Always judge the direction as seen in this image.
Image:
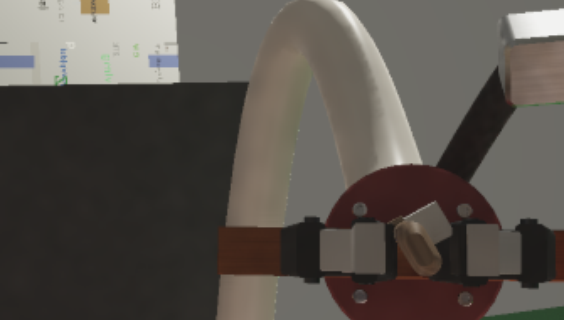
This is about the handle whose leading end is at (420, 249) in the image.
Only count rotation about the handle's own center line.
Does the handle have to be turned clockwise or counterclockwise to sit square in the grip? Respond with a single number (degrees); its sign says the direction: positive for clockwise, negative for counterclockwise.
+30

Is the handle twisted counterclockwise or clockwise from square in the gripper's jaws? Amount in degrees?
30° counterclockwise
